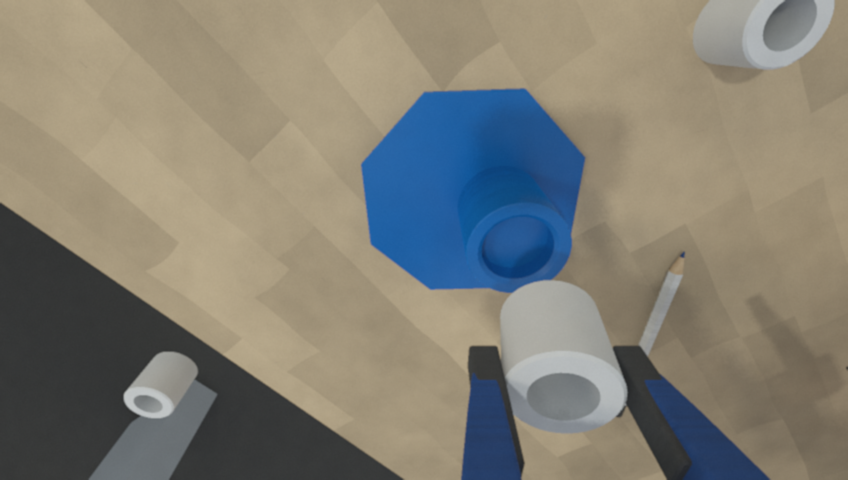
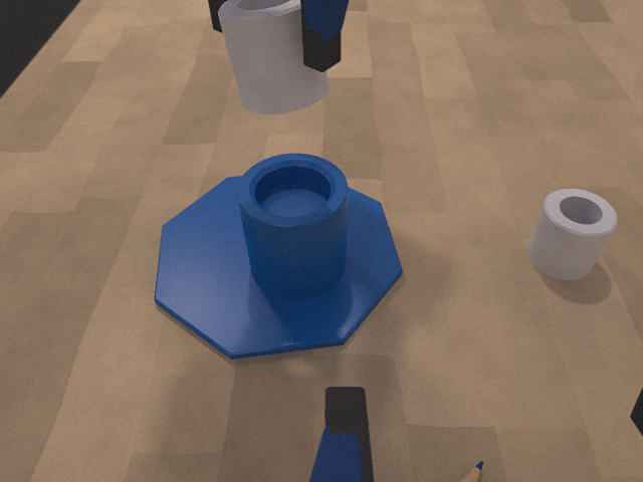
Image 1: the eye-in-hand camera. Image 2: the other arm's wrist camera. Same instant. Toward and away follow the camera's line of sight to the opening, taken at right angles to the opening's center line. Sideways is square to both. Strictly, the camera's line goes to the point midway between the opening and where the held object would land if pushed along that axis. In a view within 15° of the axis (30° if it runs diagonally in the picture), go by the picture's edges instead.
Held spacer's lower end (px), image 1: [547, 319]
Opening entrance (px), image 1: [518, 251]
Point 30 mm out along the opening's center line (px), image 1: [537, 295]
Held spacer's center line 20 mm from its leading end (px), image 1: [556, 366]
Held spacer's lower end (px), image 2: [284, 92]
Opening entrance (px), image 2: [292, 186]
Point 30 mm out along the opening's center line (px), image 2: [287, 123]
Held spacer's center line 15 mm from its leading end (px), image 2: [276, 49]
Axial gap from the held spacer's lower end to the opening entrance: 43 mm
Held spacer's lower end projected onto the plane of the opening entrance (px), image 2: [292, 186]
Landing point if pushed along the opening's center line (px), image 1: [518, 251]
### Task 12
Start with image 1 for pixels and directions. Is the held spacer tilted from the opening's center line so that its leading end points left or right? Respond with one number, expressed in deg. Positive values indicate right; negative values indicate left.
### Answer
+8.4
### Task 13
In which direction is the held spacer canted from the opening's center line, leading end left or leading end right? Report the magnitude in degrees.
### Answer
8.4 degrees right
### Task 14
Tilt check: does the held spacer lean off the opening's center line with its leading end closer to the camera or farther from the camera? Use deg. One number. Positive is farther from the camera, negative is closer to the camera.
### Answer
+4.6
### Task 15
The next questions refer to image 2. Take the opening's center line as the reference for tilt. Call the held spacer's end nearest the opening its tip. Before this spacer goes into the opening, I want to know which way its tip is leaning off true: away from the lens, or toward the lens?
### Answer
Toward the lens
